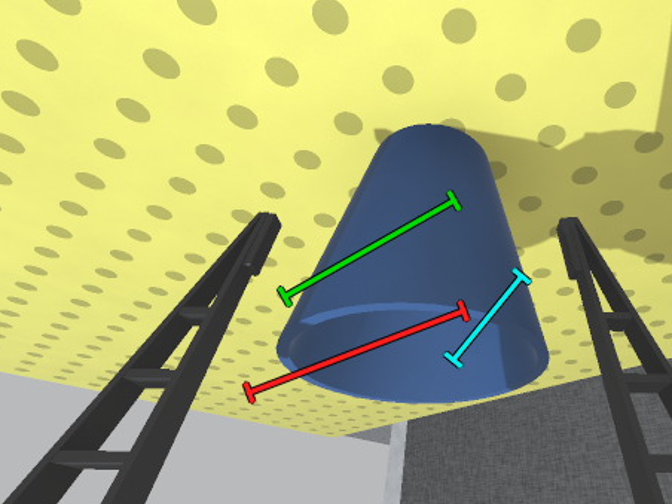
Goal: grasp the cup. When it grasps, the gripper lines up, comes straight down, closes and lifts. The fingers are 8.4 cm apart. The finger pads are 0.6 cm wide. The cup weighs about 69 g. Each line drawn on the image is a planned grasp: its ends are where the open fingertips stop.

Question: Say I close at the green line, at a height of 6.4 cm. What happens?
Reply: It slips out as the fingers close.
